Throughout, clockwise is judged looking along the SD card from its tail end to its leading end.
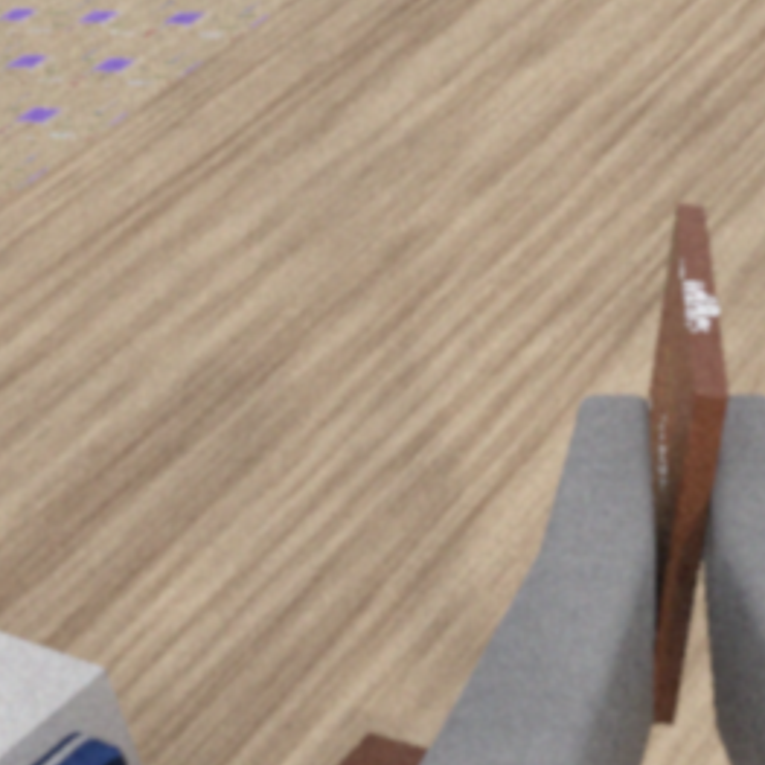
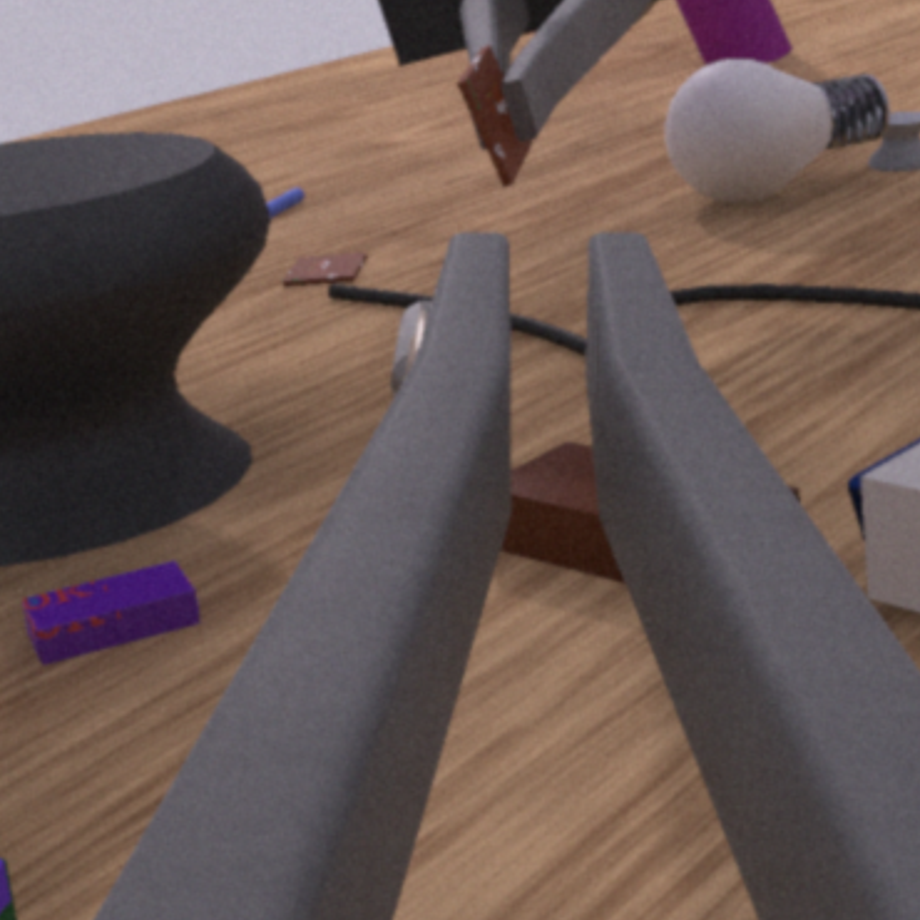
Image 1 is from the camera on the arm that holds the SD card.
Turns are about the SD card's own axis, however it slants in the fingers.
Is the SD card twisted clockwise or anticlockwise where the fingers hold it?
clockwise

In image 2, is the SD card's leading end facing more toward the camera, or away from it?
toward
